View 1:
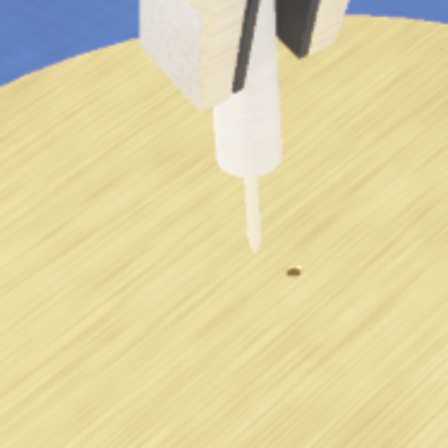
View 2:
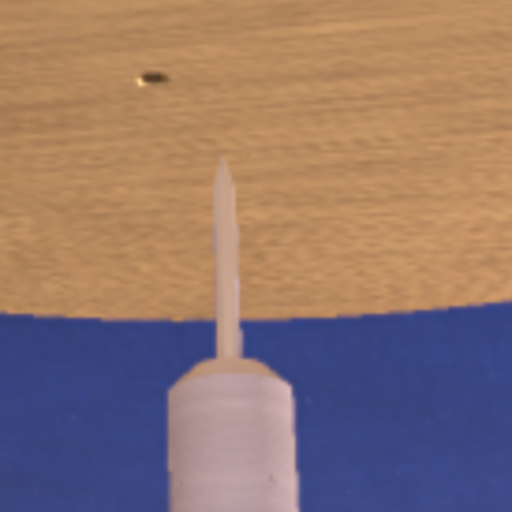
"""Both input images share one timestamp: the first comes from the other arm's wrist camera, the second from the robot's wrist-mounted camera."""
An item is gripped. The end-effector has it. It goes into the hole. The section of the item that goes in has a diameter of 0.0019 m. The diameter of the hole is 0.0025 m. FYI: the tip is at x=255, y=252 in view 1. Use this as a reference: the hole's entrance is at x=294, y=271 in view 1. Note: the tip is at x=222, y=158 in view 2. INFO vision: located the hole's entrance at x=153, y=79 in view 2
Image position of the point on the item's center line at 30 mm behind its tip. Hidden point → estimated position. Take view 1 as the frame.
x=246, y=111

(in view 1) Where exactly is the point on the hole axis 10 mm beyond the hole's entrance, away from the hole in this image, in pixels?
x=288, y=224

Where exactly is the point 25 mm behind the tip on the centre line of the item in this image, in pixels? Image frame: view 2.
x=231, y=440

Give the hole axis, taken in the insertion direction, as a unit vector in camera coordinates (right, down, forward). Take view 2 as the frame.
[-0.01, -0.95, 0.31]

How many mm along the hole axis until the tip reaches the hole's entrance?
6.7 mm

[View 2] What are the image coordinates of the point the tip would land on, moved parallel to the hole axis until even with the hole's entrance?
x=221, y=86

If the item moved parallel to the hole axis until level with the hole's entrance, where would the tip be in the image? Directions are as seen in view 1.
x=259, y=283

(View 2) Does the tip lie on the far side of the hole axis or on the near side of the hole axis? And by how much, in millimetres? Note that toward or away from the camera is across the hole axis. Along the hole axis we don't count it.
Far side, 1.6 mm

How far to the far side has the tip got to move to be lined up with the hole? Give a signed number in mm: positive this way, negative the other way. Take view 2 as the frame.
-1.6

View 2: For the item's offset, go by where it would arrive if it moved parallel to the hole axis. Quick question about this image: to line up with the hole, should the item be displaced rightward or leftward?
It should be displaced leftward.

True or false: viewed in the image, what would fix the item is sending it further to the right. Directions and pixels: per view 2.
False

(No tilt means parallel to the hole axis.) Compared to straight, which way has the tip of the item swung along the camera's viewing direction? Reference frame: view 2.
Away from the camera

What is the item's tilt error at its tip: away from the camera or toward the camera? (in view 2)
The tip is off by 7° away from the camera.

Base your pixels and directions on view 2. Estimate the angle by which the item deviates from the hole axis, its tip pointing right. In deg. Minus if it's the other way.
-1
